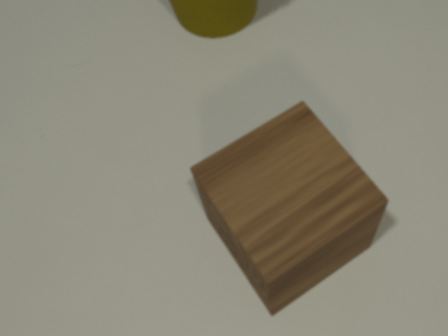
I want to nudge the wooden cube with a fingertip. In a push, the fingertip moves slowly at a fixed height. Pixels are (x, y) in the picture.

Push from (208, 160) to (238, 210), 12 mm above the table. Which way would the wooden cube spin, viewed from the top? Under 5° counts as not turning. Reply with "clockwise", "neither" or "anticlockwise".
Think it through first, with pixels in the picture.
In the picture, it goes mostly down.
The center of mass is at (287, 210). Projected to the push's height, it's at (287, 224).
The push's line passes left of the center of mass.
Pushing down, left of the center of mass, turns it counterclockwise.
Answer: anticlockwise
